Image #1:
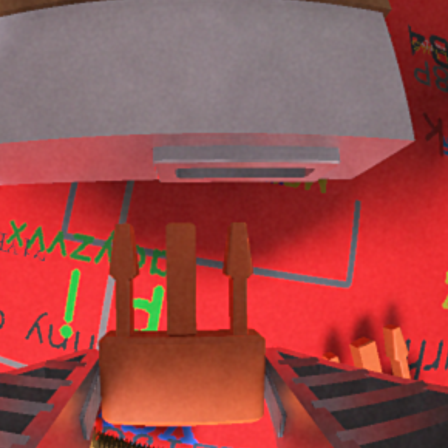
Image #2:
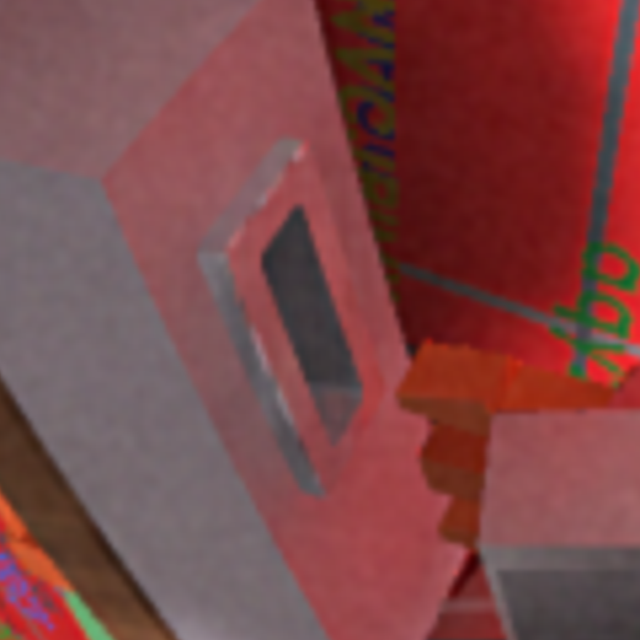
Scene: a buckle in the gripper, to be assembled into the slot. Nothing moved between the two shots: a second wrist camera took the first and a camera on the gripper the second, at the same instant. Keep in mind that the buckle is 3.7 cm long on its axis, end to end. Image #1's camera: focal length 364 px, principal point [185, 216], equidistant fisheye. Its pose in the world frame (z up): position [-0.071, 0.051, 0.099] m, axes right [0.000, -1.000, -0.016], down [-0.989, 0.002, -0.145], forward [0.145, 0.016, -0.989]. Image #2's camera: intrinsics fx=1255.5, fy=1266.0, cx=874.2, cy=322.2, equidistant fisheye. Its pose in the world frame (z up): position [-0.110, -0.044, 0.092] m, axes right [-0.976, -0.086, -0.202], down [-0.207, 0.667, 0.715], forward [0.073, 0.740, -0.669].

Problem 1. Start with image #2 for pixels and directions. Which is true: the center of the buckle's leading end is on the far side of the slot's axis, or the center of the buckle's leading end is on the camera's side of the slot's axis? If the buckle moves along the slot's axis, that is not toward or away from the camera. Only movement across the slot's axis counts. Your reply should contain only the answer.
far side

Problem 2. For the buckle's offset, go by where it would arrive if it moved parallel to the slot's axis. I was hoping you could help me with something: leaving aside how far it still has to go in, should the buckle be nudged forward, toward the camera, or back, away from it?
forward

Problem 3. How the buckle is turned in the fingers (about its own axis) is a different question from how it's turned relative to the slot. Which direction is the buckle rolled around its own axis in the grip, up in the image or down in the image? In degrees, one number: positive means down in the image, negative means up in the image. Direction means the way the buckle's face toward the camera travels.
0

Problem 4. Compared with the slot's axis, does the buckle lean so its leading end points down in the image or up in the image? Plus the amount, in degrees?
0 degrees

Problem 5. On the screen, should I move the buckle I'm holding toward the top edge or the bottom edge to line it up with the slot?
top

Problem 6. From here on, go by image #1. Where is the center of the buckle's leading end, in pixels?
[180, 225]

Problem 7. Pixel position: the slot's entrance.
[245, 172]

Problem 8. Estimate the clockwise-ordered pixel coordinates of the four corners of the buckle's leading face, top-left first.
[114, 223], [246, 222], [240, 226], [120, 227]

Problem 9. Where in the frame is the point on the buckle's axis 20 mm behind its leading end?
[181, 334]

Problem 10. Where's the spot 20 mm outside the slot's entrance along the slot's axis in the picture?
[248, 278]

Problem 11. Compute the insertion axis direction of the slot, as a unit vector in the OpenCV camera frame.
[-0.01, -0.99, 0.14]

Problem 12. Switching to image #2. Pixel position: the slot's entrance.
[316, 333]

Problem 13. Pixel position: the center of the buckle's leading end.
[433, 446]

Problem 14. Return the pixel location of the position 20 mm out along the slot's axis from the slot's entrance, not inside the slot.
[510, 380]

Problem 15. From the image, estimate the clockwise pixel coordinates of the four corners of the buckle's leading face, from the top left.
[425, 339], [466, 491], [441, 541], [394, 392]

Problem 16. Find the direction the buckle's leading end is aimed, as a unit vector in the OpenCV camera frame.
[-0.98, -0.20, 0.08]

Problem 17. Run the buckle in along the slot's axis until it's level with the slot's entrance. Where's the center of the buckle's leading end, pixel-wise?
[345, 423]

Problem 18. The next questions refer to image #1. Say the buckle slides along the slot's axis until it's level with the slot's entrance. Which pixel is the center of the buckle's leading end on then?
[180, 172]

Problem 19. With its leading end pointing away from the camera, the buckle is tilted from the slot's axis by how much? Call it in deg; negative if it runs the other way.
0

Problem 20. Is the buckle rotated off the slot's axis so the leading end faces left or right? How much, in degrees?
0 degrees
